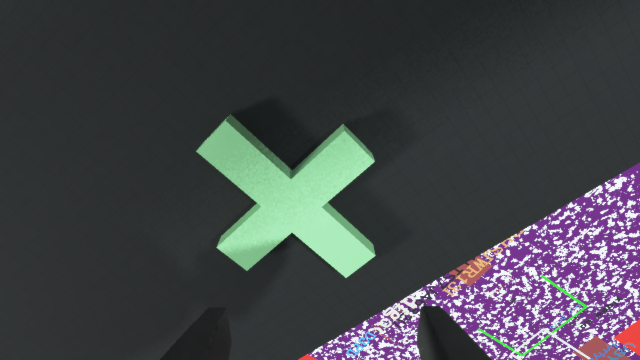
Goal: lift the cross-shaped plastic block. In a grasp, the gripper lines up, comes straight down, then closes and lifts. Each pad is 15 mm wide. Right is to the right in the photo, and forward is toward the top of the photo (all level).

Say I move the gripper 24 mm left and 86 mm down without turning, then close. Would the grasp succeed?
No.
